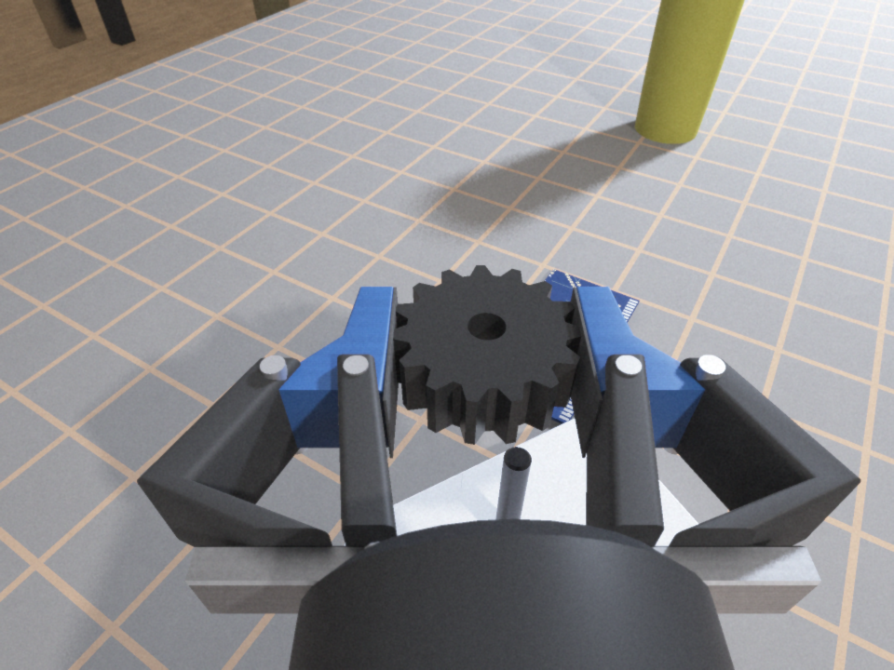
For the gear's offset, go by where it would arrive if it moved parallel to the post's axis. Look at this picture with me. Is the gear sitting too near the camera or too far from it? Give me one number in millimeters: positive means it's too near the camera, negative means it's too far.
-2.1 mm
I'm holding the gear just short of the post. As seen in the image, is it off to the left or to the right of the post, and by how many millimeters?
To the left, 10.4 mm
